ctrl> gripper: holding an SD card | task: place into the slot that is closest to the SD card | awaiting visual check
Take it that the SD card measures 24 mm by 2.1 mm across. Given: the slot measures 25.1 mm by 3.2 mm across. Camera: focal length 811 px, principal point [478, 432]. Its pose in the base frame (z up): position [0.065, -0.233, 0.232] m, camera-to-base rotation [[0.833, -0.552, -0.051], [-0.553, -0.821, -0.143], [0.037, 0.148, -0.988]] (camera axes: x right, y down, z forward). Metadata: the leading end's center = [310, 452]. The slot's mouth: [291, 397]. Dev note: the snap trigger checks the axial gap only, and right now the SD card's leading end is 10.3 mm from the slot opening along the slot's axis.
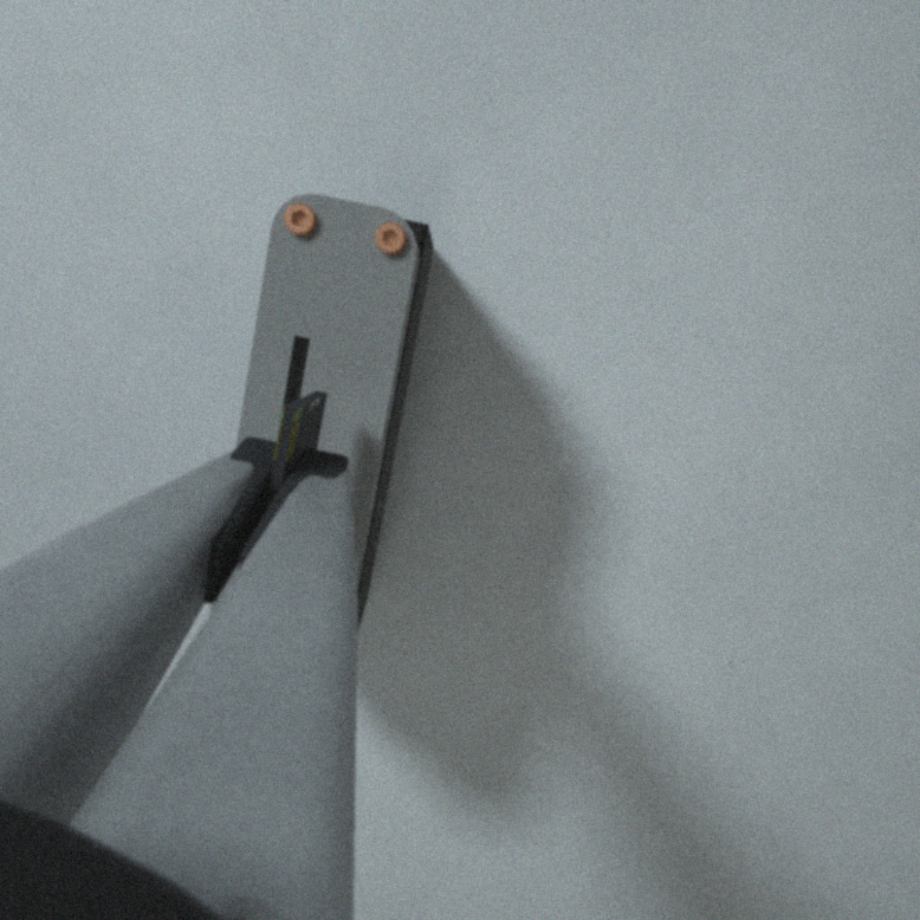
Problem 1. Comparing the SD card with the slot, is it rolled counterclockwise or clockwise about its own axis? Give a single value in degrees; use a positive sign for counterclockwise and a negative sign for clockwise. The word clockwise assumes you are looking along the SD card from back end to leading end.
-0.5
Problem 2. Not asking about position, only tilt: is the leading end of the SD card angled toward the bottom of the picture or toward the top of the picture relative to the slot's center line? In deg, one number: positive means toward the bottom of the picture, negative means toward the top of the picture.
1.1
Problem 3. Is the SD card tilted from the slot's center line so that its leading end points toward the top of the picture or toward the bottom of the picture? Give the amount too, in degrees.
down, 1.1°
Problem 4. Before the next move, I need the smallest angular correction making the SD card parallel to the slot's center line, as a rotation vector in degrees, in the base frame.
[1, -1, 0]
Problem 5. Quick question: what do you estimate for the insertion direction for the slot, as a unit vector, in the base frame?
[0.00, 0.00, -1.00]
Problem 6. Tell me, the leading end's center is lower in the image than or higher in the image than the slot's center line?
lower
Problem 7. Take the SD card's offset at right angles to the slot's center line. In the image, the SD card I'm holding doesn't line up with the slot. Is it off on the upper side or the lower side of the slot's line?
lower
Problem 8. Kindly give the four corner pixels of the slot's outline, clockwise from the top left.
[294, 335], [310, 338], [289, 459], [274, 456]
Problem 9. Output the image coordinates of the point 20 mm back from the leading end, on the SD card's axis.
[291, 470]
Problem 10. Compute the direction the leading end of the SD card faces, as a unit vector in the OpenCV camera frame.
[-0.04, -0.13, 0.99]
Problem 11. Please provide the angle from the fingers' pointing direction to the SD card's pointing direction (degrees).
11.2°
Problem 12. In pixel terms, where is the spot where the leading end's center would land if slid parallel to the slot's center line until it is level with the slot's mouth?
[319, 444]
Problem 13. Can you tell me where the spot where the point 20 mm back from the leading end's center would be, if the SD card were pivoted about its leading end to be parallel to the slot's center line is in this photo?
[290, 473]
